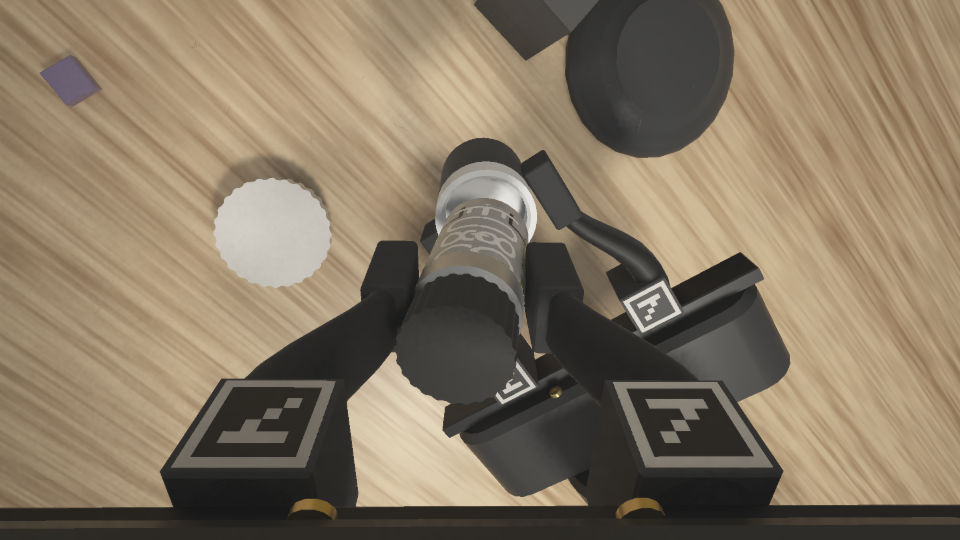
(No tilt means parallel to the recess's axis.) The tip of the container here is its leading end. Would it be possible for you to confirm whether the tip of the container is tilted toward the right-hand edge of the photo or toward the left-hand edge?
It is tilted toward the right-hand edge.
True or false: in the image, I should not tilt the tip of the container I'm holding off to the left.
False
